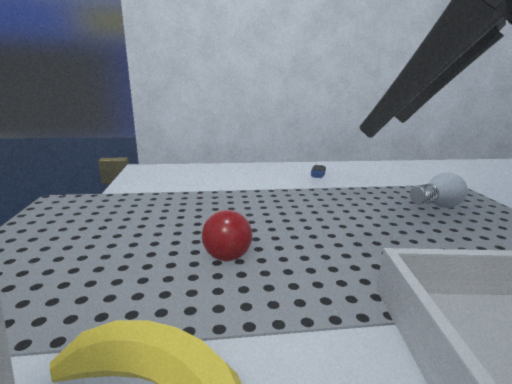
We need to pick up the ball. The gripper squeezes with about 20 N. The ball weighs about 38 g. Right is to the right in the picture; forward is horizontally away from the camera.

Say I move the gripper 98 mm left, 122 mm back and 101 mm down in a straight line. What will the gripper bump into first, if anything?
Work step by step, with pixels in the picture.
Path of the gripper's tip: (384, 125) to (235, 382)
Height above the table: 141 mm to 40 mm
Nothing is in the way.
Answer: Nothing
